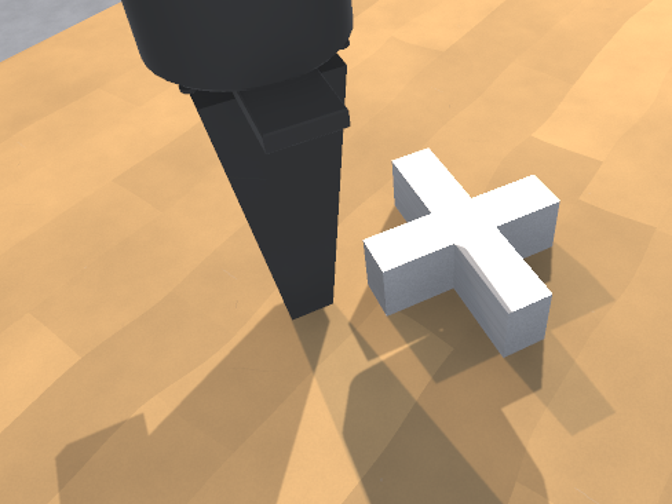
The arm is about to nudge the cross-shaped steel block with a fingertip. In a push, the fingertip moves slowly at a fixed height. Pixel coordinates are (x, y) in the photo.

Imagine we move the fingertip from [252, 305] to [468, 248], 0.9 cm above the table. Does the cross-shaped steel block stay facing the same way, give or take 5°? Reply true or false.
true
